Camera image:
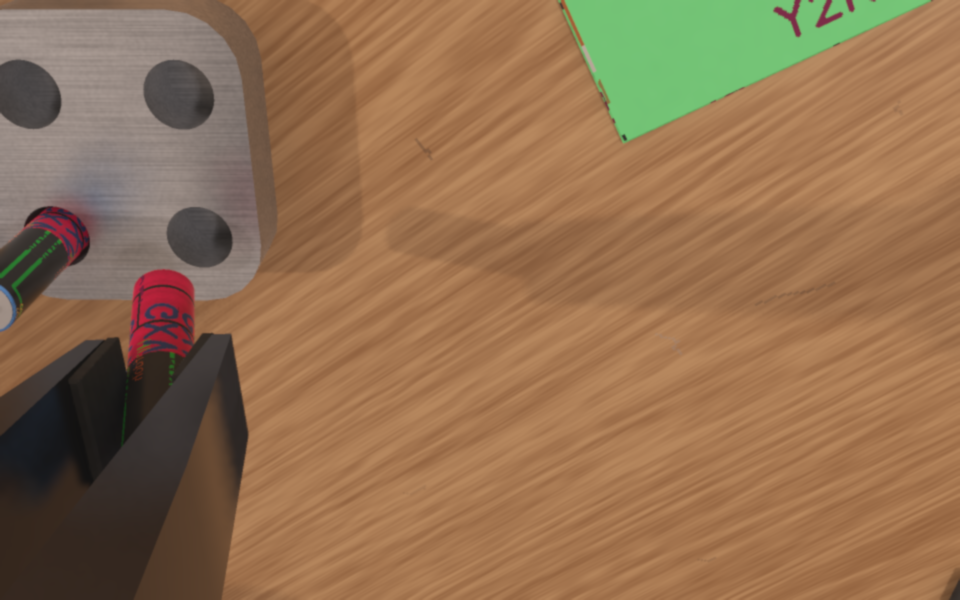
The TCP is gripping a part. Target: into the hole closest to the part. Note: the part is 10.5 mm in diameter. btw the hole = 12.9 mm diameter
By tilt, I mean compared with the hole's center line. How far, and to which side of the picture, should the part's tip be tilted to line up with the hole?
14° to the right
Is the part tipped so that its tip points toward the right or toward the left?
Its tip points toward the left.
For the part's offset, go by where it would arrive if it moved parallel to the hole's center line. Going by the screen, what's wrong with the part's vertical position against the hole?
It's low
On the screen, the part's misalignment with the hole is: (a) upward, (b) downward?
(b) downward
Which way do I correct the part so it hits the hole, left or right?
right
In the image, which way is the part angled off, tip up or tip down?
Tip up
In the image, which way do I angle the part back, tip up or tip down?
Tip down
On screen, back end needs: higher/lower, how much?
Higher, 13°
